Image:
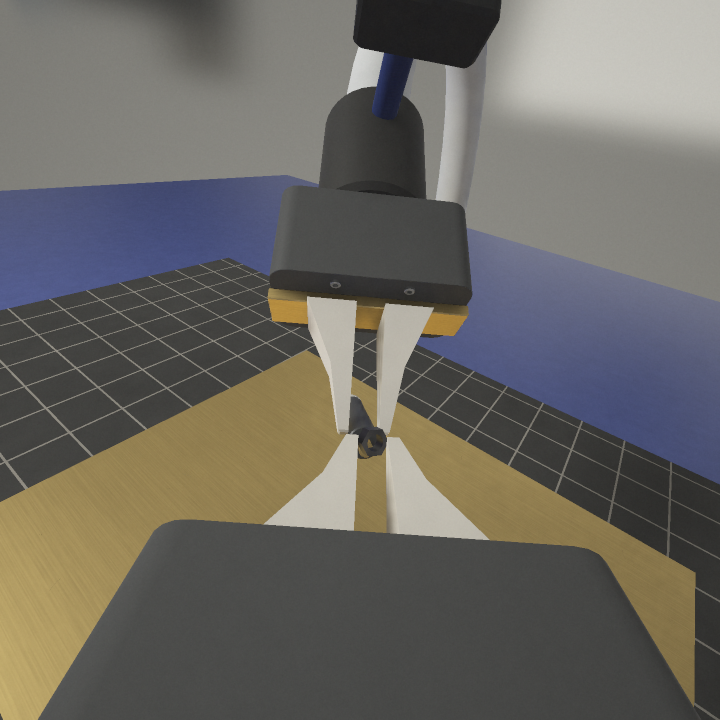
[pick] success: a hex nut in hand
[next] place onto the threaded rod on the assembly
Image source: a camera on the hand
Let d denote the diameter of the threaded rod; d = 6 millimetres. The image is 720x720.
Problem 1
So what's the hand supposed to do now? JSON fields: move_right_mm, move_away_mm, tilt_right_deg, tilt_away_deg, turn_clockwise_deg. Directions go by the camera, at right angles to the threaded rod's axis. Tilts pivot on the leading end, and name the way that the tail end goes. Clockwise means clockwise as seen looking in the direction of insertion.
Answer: {"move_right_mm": -2.5, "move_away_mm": 5.3, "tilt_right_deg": -19, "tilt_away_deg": -8, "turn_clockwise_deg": 0}
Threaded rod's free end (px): [366, 450]
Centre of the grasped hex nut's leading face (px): [369, 439]
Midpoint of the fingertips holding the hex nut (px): [372, 441]
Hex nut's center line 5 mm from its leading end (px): [375, 442]
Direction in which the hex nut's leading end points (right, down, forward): [-0.42, -0.06, 0.91]
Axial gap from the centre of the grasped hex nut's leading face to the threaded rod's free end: 6.3 mm
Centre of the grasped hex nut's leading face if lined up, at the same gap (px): [367, 454]
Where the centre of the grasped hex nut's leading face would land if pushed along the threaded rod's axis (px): [367, 435]
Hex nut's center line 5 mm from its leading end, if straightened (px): [370, 442]
